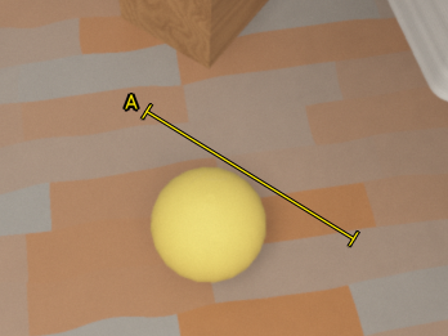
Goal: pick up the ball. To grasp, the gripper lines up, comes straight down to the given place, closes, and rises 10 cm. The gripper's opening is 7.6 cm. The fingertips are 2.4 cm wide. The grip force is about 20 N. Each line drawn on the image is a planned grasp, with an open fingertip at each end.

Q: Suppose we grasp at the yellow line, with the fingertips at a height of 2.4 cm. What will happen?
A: It slips out of the fingers as they lift.
